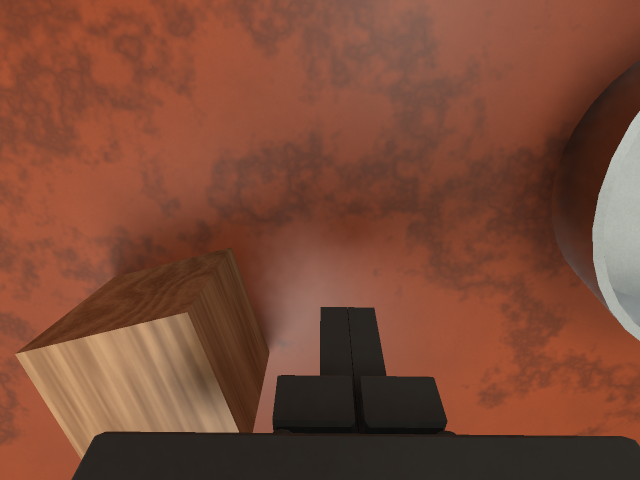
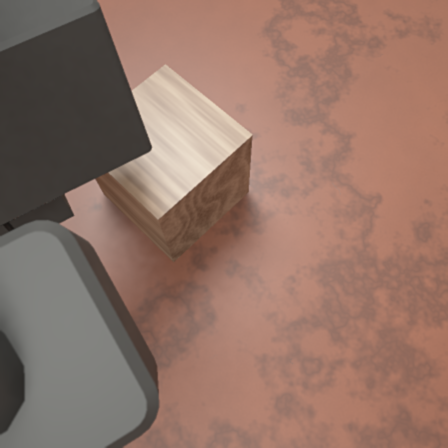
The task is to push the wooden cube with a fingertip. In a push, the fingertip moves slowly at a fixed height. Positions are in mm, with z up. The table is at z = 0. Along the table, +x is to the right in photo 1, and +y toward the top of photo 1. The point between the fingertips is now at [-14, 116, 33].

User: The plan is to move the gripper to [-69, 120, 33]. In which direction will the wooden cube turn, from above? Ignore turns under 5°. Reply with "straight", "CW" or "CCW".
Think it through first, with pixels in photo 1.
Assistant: The push goes from [346, 317] to [185, 307].
In photo 1, it goes mostly left.
The center of mass is at [171, 353]. Projected to the push's height, it's at [164, 363].
The push's line passes above the center of mass.
Pushing left, above the center of mass, turns it counterclockwise.
Answer: CCW
